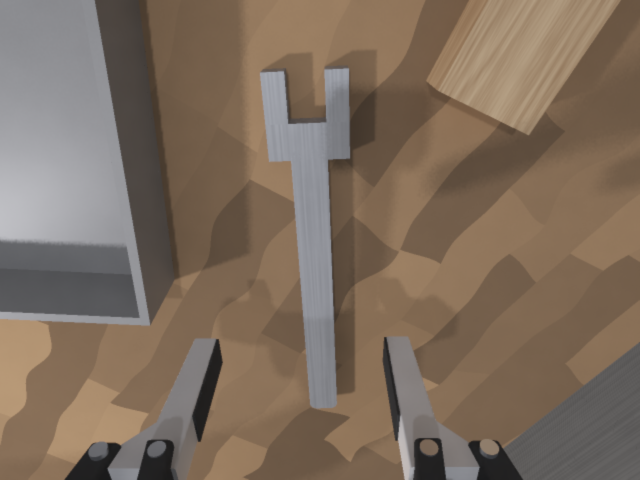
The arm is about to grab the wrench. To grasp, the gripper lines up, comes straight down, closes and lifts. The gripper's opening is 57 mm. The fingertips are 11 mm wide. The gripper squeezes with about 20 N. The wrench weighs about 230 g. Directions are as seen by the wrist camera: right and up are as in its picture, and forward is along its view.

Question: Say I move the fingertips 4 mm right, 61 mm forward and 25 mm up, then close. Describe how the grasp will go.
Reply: It's held firmly, and lifts cleanly.

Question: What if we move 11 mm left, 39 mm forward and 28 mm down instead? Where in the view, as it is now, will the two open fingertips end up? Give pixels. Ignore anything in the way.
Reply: (215, 393) and (344, 391)

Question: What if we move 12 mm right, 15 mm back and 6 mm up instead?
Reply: (248, 343) and (428, 342)

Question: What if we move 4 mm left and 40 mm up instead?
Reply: (209, 237) and (371, 234)

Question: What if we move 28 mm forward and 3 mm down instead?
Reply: (235, 341) and (373, 340)

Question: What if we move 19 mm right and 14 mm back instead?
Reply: (269, 361) and (447, 359)

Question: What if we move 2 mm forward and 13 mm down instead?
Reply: (222, 386) and (382, 385)

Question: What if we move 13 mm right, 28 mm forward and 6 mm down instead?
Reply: (268, 347) and (405, 345)

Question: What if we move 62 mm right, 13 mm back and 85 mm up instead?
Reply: (404, 95) and (583, 92)
